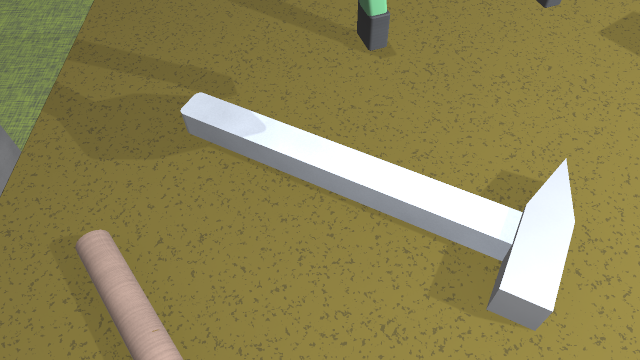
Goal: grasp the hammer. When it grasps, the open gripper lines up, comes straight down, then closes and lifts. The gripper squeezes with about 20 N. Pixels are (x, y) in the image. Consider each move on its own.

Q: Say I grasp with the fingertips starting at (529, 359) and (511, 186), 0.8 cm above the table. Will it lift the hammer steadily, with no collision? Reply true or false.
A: true

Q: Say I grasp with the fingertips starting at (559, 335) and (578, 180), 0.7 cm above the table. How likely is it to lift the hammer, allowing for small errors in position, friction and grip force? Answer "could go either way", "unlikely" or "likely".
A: unlikely

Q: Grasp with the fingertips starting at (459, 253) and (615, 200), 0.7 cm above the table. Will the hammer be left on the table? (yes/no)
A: no

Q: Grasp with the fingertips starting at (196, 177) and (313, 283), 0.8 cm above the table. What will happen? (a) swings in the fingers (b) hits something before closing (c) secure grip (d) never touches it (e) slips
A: d

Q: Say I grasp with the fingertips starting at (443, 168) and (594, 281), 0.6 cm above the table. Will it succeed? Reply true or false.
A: true

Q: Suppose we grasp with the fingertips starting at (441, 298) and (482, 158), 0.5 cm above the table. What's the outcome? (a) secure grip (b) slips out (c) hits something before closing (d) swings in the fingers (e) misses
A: a
